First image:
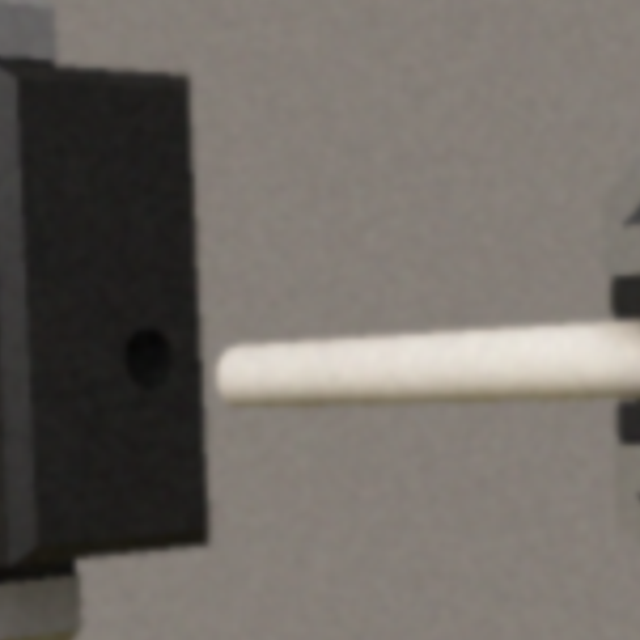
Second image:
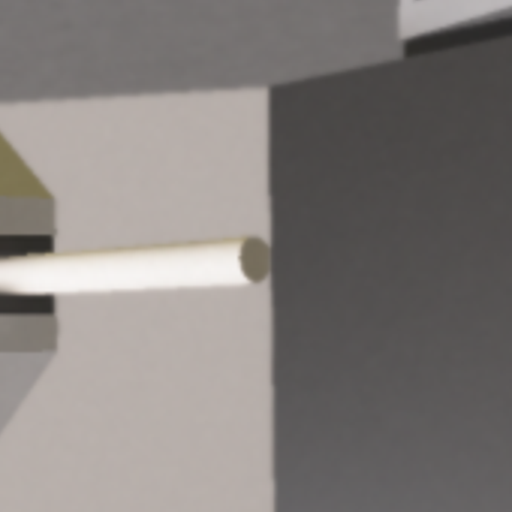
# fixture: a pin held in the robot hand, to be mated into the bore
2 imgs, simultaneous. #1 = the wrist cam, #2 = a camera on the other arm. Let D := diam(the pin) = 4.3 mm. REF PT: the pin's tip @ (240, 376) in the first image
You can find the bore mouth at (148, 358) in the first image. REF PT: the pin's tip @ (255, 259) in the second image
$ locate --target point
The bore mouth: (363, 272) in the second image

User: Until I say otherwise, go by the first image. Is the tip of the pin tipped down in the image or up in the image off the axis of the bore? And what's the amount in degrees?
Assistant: 0.0°

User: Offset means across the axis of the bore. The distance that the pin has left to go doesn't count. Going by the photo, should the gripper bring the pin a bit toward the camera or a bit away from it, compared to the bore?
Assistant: A bit away from the camera, 1 mm.

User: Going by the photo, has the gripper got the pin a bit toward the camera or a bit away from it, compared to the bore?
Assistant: A bit toward the camera, 1 mm.
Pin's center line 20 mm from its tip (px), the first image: (467, 366)
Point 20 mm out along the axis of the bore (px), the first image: (348, 346)
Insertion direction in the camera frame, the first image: [-0.53, 0.03, 0.85]
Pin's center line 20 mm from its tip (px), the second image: (105, 269)
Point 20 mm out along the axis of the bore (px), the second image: (192, 281)
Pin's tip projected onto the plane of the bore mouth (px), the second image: (354, 253)
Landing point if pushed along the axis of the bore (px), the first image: (138, 381)

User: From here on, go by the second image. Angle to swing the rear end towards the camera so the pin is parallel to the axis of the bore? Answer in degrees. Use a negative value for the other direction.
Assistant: -0.9
